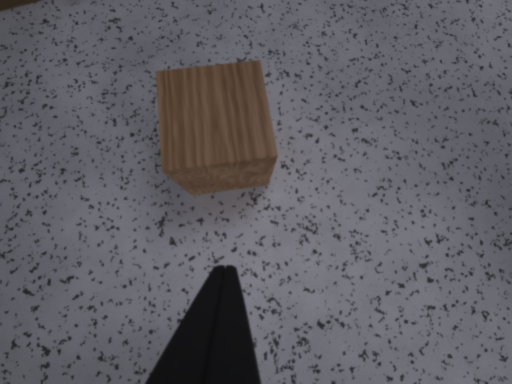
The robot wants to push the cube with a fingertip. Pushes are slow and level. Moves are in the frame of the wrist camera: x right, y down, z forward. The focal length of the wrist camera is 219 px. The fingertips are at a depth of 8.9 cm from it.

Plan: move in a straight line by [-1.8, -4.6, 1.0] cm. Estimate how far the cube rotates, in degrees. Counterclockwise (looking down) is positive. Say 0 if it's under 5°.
-11

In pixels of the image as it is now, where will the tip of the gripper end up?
[188, 160]

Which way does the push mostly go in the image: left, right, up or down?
up

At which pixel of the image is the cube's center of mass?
[221, 137]
